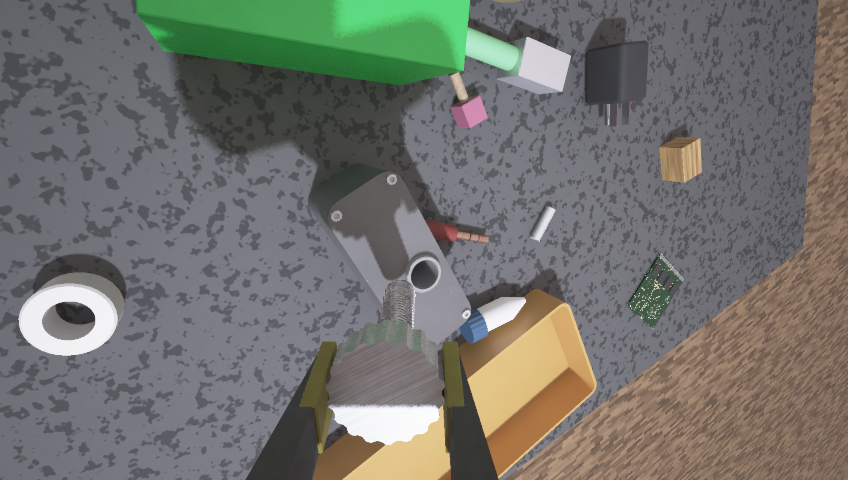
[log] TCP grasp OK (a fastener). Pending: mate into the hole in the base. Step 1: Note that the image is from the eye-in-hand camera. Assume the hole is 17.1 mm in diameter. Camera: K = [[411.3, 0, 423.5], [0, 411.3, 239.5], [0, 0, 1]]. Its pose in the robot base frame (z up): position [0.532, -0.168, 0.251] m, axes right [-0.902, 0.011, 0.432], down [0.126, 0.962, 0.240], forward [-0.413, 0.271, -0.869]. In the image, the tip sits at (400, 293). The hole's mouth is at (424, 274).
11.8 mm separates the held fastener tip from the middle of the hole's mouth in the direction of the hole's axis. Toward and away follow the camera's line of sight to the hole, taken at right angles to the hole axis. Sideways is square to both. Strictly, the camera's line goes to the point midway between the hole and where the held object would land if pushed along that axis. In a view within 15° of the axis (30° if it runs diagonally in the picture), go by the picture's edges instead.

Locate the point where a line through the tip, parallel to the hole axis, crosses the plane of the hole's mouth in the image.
(391, 285)
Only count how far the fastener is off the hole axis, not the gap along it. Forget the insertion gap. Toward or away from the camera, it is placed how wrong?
Too much toward the camera
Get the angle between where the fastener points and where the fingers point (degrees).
8
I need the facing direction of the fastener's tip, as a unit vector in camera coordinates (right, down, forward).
[0.00, -0.26, 0.96]
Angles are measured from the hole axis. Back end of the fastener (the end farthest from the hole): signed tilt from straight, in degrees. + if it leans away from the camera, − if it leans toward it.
-19°
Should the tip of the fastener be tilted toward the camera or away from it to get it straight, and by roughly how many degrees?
Toward the camera, 19°
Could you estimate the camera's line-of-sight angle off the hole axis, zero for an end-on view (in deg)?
32
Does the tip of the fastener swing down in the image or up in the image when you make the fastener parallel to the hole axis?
down
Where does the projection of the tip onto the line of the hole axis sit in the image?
(434, 281)
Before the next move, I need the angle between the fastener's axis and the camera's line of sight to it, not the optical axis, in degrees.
23
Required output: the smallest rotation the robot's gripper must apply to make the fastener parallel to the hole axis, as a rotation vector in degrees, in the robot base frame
[0, -26, 0]
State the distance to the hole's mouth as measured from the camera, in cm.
23.0 cm
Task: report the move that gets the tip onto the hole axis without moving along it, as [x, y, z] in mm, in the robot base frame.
[-19.8, -2.6, 0.0]
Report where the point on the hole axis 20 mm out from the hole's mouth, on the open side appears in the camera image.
(441, 286)
